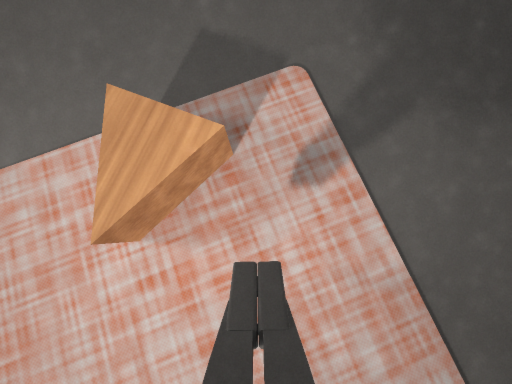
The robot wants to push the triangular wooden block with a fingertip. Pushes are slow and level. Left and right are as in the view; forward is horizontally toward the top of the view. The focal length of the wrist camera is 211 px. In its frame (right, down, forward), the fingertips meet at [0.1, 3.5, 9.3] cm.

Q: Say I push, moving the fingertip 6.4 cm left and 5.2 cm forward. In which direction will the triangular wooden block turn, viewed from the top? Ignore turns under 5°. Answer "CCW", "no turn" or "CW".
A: CW

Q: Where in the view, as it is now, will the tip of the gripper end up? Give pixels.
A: [127, 160]
